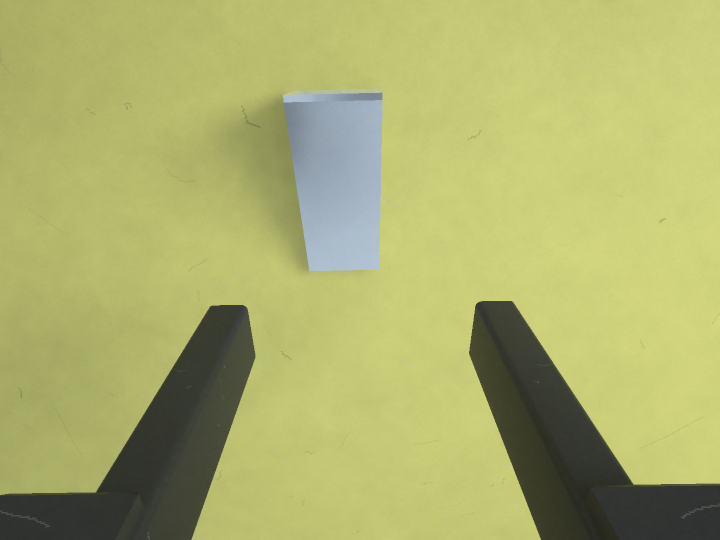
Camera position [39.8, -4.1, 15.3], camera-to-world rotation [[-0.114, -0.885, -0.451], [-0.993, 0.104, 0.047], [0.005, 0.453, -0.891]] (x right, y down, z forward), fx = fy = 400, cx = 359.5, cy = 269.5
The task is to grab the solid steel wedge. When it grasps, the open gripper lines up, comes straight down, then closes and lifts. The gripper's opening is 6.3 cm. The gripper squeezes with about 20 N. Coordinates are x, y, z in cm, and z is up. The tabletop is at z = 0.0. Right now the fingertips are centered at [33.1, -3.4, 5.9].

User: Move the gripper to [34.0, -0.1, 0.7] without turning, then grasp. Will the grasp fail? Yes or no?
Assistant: Yes

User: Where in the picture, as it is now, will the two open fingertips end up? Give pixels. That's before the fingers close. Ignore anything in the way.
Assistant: [196, 244] and [356, 241]

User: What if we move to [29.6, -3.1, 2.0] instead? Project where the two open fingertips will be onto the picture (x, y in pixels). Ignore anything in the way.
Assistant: [287, 346] and [439, 344]

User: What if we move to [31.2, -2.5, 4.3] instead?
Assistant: [249, 352] and [433, 349]

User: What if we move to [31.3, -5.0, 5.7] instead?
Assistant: [319, 373] and [524, 370]

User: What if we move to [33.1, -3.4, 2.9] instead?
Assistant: [271, 283] and [450, 280]

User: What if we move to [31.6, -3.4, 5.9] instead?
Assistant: [263, 372] and [471, 368]

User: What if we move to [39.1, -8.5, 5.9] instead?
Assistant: [419, 79] and [716, 74]

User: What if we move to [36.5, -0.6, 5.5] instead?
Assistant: [117, 227] and [360, 223]
